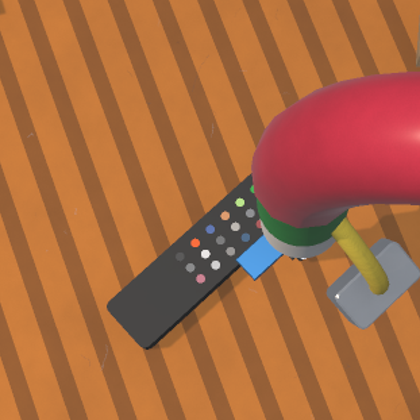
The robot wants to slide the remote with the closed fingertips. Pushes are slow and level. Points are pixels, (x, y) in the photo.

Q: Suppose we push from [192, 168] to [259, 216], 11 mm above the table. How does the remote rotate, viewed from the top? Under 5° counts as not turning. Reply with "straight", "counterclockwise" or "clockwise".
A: clockwise
